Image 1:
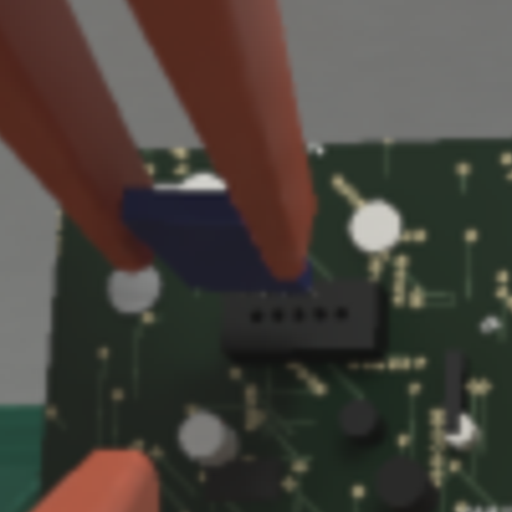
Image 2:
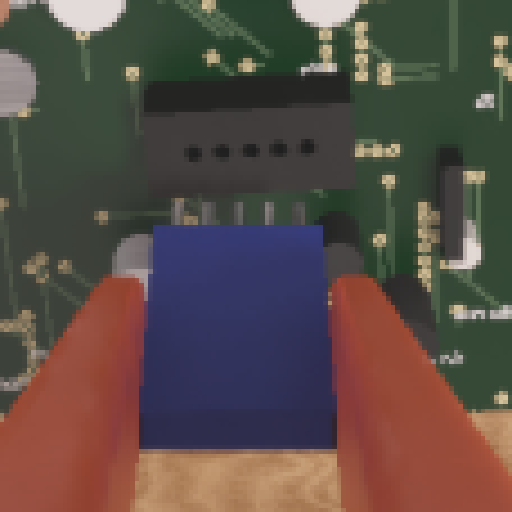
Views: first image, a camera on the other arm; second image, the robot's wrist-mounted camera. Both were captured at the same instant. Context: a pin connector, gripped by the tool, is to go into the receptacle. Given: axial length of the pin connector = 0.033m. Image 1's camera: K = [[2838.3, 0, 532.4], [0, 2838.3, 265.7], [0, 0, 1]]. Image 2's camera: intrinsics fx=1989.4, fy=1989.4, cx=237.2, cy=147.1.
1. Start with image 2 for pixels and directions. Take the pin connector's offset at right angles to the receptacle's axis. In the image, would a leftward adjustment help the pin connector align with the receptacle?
No
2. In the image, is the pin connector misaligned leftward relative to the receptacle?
Yes
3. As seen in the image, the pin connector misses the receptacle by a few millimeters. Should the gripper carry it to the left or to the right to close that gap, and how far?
To the right, 1.1 mm
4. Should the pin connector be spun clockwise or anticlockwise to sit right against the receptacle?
anticlockwise
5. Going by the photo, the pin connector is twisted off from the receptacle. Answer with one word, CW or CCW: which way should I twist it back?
CCW
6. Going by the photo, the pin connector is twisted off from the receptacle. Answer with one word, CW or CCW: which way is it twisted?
CW
